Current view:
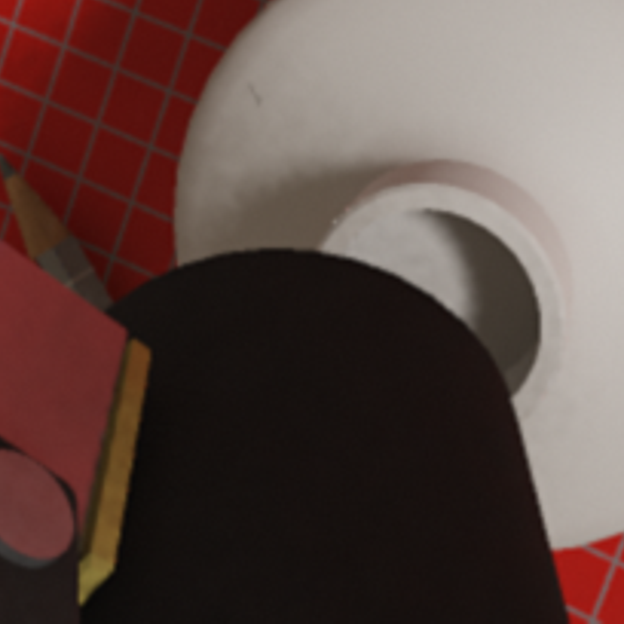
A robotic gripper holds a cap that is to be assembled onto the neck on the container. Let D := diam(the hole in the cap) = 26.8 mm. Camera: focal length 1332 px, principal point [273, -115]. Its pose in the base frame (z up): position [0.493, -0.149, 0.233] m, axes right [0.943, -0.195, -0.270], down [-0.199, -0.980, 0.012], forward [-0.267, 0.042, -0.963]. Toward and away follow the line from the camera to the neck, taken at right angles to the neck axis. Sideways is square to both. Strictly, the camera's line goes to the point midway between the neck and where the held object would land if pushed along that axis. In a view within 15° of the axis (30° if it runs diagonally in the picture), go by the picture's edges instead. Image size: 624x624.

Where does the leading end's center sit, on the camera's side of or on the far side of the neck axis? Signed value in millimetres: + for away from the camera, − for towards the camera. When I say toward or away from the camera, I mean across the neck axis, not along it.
-3.2
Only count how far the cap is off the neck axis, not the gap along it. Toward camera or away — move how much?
3.2 mm away from the camera.
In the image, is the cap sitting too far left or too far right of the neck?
Left
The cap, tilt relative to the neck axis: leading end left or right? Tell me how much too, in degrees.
left, 19 degrees
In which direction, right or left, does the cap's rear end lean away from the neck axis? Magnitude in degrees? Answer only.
right, 19 degrees
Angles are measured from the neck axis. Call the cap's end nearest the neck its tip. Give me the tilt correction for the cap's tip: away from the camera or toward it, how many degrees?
Away from the camera, 6°
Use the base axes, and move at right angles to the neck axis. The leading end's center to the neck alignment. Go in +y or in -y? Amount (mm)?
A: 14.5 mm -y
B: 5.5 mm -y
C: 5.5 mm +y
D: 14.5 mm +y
B
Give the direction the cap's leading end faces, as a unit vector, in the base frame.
[-0.20, 0.29, -0.94]
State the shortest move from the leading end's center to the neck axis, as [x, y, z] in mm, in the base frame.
[1.7, -5.5, 0.0]
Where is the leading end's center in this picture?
[279, 461]
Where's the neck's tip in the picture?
[431, 317]
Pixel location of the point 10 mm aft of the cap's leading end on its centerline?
[278, 579]
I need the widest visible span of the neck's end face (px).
265 px
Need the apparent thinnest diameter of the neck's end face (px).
241 px
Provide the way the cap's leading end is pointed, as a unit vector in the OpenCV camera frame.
[0.01, -0.25, 0.97]
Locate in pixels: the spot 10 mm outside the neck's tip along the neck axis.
[413, 353]
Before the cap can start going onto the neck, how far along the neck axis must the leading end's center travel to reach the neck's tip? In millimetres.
44.8 mm
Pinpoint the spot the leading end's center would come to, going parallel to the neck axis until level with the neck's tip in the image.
[402, 263]
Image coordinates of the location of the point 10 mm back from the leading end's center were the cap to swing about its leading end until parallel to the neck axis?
[233, 537]
